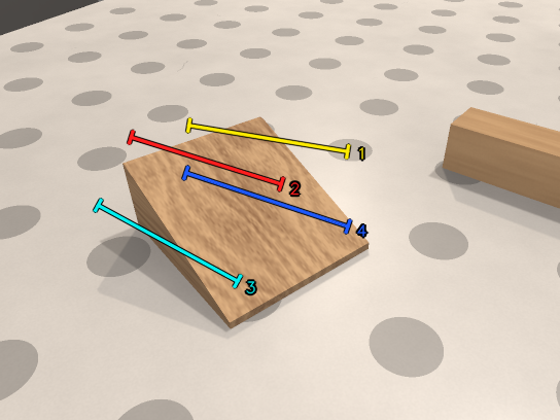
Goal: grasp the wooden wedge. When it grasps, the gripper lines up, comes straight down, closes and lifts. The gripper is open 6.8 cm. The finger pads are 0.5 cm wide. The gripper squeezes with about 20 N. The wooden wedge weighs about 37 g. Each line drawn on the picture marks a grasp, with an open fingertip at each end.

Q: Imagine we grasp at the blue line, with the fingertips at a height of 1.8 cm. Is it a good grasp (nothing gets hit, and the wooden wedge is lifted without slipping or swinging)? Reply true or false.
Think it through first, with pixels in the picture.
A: Open fingertips: (186, 172) and (347, 226)
Way in: a finger hits the wooden wedge at (180, 147).
Answer: false
